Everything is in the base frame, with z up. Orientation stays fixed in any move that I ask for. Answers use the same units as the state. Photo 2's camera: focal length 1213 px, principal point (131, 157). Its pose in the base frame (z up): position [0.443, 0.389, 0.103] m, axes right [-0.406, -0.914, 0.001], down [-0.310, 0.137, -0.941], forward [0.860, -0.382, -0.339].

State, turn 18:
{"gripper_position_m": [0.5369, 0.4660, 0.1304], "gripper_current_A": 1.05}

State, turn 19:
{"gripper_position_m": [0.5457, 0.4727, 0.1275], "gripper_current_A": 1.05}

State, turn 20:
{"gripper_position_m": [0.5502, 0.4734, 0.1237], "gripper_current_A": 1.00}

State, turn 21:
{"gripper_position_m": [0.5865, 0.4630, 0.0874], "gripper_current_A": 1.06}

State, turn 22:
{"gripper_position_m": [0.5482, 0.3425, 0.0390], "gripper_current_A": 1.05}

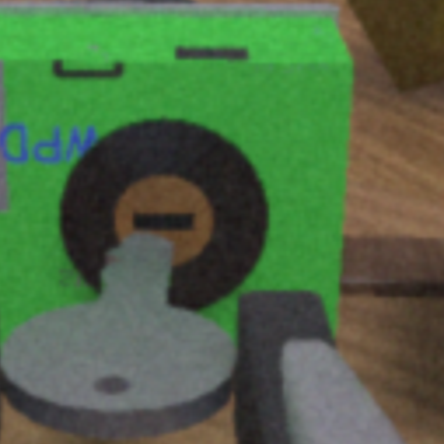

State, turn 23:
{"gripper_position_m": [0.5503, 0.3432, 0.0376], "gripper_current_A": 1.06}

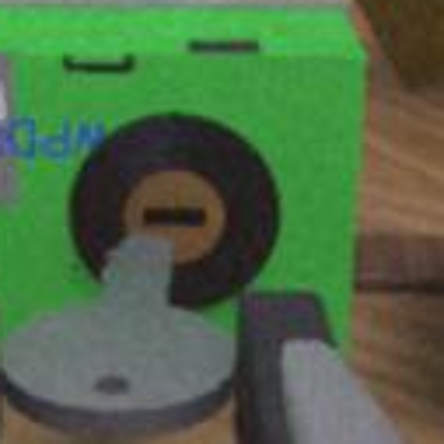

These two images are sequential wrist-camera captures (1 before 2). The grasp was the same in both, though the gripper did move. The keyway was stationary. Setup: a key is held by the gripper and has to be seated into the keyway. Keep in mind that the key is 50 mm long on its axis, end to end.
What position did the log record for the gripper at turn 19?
[0.5457, 0.4727, 0.1275]
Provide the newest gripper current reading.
1.06 A
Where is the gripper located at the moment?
[0.5503, 0.3432, 0.0376]
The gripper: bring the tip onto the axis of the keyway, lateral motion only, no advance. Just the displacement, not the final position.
[-0.0019, -0.0039, -0.0008]
